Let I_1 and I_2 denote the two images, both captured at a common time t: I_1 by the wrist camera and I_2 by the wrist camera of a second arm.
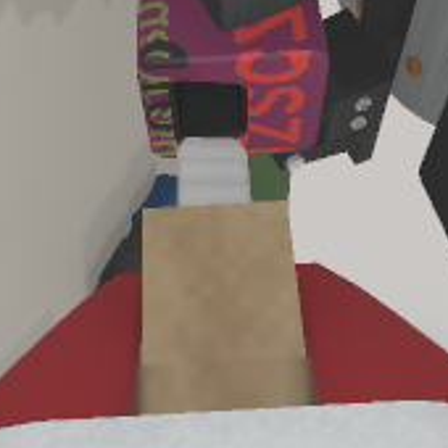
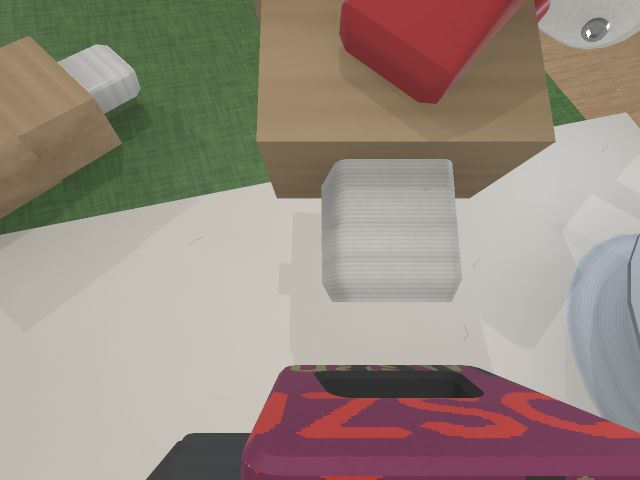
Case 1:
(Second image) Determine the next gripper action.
It's lined up and straight, so slide it straight in.

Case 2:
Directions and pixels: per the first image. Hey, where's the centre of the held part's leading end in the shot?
(212, 159)

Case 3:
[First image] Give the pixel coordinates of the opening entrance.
(209, 113)

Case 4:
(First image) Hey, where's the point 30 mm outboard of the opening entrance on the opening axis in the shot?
(217, 255)

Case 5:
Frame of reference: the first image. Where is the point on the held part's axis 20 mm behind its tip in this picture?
(218, 258)

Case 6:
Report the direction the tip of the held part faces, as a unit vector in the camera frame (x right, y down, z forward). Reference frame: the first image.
[-0.05, -0.81, 0.58]

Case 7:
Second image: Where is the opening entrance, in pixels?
(395, 382)

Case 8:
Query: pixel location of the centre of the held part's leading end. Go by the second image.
(391, 302)

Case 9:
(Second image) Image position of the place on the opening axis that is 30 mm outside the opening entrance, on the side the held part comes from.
(386, 173)

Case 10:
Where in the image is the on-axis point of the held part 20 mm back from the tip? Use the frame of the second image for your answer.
(385, 169)

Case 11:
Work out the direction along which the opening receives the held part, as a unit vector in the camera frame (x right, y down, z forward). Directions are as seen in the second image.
[0.00, 0.98, -0.19]

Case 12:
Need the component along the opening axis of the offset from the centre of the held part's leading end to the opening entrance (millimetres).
10.7

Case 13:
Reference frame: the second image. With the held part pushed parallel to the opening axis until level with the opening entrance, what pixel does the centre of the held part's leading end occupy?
(395, 382)

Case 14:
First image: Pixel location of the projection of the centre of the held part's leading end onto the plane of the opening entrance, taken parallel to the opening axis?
(209, 113)

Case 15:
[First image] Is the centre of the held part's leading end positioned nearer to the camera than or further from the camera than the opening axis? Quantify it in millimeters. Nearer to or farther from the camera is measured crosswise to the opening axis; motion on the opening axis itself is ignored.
0.0 mm

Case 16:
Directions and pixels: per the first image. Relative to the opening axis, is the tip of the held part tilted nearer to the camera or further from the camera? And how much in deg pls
0°
